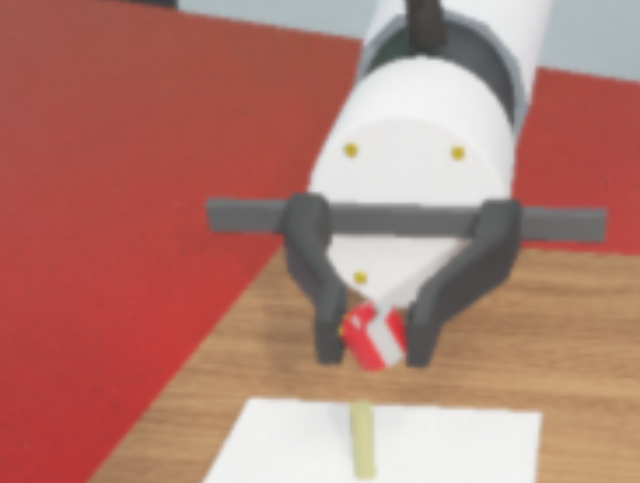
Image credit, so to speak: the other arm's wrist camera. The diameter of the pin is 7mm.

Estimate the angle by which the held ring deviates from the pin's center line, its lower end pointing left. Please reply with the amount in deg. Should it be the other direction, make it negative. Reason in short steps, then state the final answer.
Lower end at (386, 353)
10 mm back along its center line: (368, 323)
If it were straight, that would be at (384, 319)
The difference has a component of 15.7 px left
At about 3.68 px/mm, that's 15.7 / 3.68 = 4.3 mm
Its tail end leans asin(4.3 / 10) = 25° that way, so its lower end points right
=> -25
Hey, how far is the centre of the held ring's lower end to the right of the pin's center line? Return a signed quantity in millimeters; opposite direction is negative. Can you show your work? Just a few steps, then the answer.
Lower end at (386, 353), pin at (360, 406)
Gap along the axis ≈ 15.7 mm
Pushed straight on, it lands at (388, 404)
Its miss has a component of 28.2 px right
Scale that way ≈ 3.51 px/mm
Offset = 28.2 / 3.51 = 8.0 mm
=> 8.0
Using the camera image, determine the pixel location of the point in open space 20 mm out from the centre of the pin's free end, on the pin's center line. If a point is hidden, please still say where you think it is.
(356, 341)
